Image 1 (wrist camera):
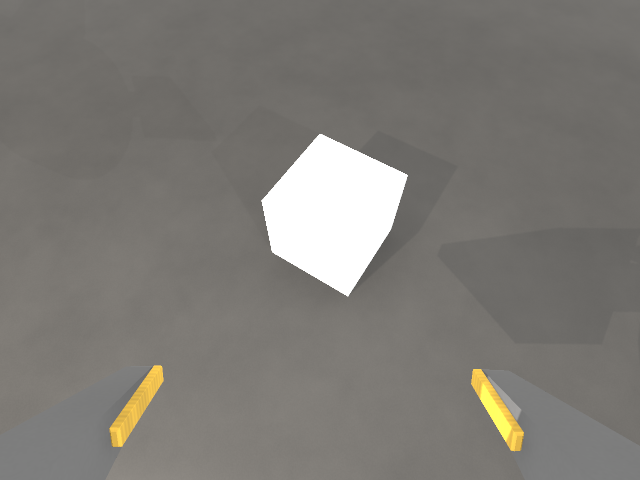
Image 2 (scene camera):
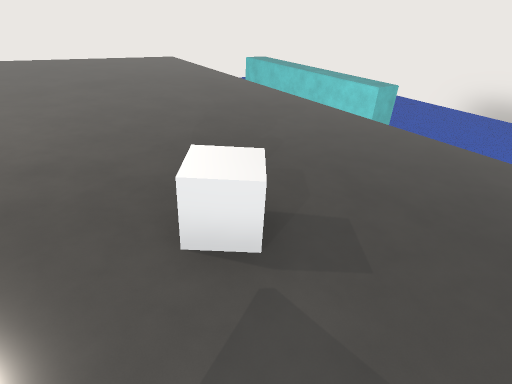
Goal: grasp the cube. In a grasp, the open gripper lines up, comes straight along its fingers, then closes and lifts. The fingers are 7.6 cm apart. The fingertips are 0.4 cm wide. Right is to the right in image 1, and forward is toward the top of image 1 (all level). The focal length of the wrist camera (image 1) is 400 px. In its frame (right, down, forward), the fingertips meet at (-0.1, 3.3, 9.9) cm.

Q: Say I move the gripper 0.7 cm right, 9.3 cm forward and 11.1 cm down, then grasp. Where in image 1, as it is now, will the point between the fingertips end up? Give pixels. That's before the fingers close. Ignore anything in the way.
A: (329, 252)

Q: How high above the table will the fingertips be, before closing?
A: 3.7 cm

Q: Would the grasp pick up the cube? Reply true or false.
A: false

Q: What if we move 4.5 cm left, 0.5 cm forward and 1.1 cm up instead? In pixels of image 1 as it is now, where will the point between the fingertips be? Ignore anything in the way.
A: (123, 343)

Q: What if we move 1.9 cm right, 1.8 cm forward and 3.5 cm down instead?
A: (372, 340)

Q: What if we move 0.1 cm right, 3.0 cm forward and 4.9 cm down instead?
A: (321, 321)

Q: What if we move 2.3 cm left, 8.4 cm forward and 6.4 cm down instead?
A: (270, 223)

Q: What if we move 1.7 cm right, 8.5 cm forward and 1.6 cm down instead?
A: (361, 156)

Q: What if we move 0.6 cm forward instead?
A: (317, 350)

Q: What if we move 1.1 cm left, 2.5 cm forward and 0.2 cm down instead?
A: (278, 285)
